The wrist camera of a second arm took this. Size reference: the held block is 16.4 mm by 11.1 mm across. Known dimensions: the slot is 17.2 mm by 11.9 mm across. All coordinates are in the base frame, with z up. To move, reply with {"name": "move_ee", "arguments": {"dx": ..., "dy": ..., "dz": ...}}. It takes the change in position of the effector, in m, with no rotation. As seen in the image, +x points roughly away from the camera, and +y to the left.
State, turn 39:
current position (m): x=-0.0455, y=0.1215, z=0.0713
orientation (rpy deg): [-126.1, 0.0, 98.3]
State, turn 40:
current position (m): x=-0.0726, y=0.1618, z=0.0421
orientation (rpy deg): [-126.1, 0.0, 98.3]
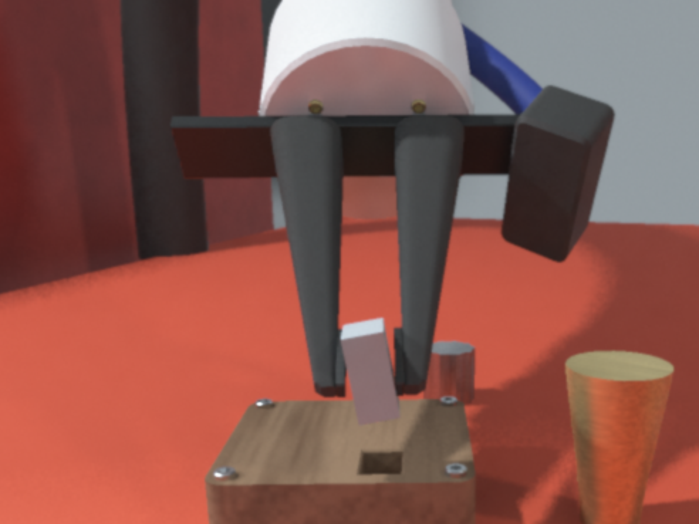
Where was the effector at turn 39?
x=-0.0455, y=0.1215, z=0.0713

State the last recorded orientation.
[-126.1, 0.0, 98.3]

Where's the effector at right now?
x=-0.0726, y=0.1618, z=0.0421
